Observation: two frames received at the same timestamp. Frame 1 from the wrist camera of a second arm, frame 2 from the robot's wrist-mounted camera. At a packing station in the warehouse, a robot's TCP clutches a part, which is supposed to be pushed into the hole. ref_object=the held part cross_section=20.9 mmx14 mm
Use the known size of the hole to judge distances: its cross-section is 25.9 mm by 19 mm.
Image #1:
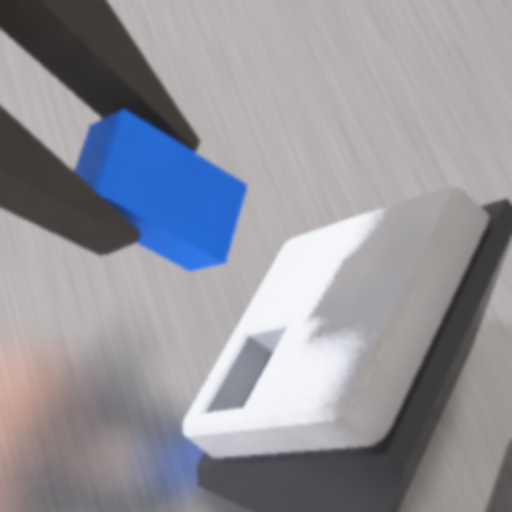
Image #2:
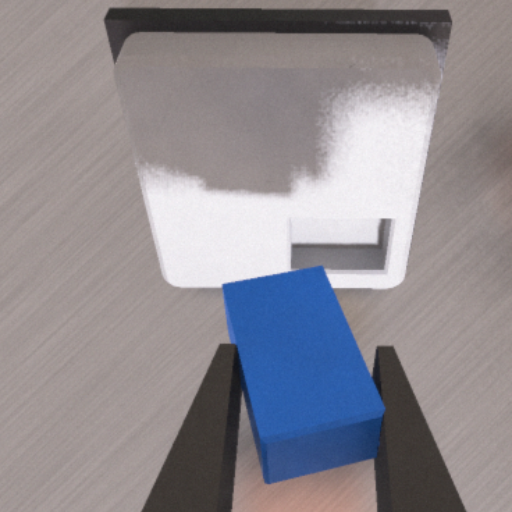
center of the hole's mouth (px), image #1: (244, 367)
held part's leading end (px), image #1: (220, 229)
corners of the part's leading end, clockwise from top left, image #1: (215, 199), (246, 189), (226, 262), (194, 269)
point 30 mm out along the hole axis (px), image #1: (159, 295)
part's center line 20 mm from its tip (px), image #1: (155, 192)
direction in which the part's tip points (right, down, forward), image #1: [0.76, 0.39, 0.52]
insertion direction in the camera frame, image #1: [0.71, 0.61, 0.35]
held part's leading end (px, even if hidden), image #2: (273, 296)
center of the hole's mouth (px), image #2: (339, 247)
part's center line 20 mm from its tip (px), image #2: (297, 368)
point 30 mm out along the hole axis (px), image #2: (343, 338)
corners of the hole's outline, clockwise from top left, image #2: (289, 220), (392, 221), (384, 272), (290, 271)
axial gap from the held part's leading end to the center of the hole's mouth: 32 mm
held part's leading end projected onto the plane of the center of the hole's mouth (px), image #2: (278, 198)
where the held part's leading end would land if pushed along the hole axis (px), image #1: (310, 310)

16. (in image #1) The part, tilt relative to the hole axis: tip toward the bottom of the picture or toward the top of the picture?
up

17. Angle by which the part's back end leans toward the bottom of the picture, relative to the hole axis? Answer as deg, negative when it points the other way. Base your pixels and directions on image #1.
11

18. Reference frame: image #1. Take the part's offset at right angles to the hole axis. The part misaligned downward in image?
No

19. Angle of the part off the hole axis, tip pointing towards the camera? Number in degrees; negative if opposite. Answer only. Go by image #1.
-12

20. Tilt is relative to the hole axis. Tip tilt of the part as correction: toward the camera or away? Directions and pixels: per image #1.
As correction, the tip should be tilted 12° toward the camera.

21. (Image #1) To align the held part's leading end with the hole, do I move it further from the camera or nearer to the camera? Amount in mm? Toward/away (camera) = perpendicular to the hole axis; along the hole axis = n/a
7 mm further
